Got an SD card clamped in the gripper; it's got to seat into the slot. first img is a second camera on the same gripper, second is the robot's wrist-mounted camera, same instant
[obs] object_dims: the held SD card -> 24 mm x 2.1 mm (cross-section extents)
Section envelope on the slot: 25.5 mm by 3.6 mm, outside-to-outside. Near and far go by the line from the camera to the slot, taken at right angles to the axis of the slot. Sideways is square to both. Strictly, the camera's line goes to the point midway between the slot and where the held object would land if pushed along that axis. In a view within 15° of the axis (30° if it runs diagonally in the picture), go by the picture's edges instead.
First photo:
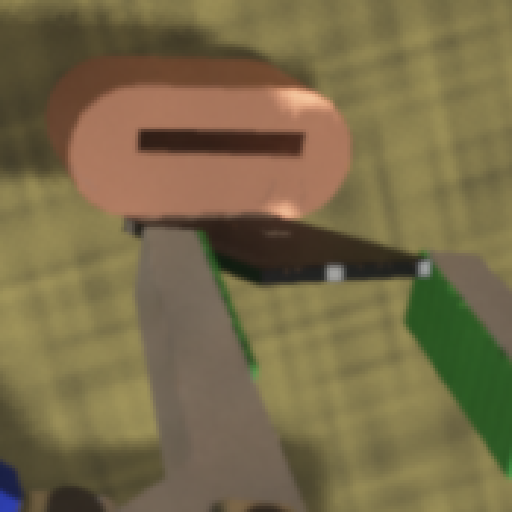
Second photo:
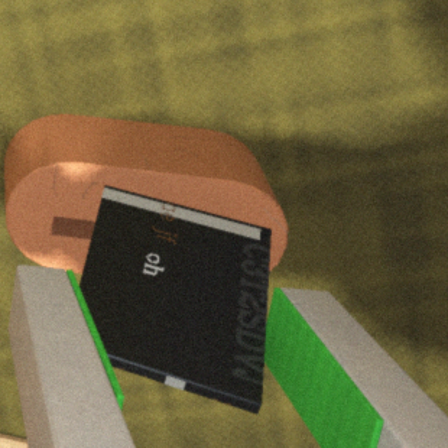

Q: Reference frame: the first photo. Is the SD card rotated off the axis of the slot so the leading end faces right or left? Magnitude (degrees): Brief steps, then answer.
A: Leading end at (195, 221)
30 mm back along its center line: (337, 268)
If it were straight, that would be at (280, 325)
The difference has a component of 58.9 px right
At about 8.28 px/mm, that's 58.9 / 8.28 = 7.1 mm
Its tail end leans asin(7.1 / 30) = 14° that way, so its leading end points left
Final answer: 14° left
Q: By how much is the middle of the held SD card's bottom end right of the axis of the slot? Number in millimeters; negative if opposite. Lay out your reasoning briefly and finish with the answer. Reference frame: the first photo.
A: Leading end at (195, 221), slot at (221, 142)
Gap along the axis ≈ 6.4 mm
Pushed straight in, it lands at (181, 204)
Its miss has a component of 37.0 px left
Scale that way ≈ 6.48 px/mm
Offset = 37.0 / 6.48 = 5.7 mm
Final answer: -5.7
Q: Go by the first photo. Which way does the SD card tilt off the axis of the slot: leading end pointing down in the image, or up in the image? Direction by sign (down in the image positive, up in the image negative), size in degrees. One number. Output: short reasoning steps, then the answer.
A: Leading end at (195, 221)
30 mm back along its center line: (337, 268)
If it were straight, that would be at (280, 325)
The difference has a component of 48.7 px up in the image
At about 7.92 px/mm, that's 48.7 / 7.92 = 6.1 mm
Its tail end leans asin(6.1 / 30) = 12° that way, so its leading end points down in the image
Final answer: 12
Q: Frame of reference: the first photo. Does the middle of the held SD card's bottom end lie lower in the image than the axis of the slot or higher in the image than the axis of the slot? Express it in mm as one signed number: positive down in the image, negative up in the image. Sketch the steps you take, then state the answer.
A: Leading end at (195, 221), slot at (221, 142)
Gap along the axis ≈ 6.4 mm
Pushed straight in, it lands at (181, 204)
Its miss has a component of 60.8 px down in the image
Scale that way ≈ 6.29 px/mm
Offset = 60.8 / 6.29 = 9.7 mm
Final answer: 9.7
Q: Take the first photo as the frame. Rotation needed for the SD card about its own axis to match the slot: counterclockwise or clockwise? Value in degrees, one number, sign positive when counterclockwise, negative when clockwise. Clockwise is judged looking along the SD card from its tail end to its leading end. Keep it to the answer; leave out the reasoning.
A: 1
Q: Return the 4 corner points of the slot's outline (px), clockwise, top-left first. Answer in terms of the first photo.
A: (139, 129), (305, 133), (302, 156), (137, 152)
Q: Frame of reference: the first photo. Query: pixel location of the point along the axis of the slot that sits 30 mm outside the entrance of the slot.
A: (309, 224)
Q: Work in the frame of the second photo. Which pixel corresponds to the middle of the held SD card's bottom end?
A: (184, 210)
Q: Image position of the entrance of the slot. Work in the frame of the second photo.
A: (132, 236)
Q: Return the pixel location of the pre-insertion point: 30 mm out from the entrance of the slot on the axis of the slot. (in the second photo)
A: (162, 362)
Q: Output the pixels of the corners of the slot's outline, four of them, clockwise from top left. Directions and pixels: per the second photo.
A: (54, 217), (216, 237), (212, 256), (51, 235)
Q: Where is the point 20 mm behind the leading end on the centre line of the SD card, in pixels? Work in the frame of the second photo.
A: (169, 307)
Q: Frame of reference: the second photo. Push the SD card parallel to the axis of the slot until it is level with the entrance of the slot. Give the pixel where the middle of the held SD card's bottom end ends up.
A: (177, 188)
